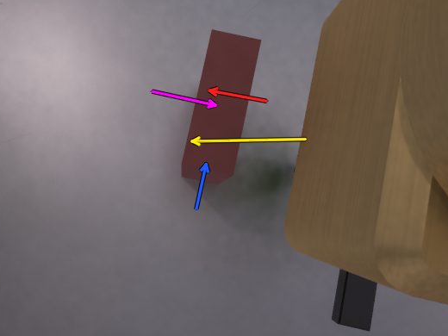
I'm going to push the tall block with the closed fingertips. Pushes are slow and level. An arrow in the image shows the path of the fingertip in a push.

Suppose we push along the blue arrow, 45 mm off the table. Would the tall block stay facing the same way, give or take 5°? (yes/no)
yes
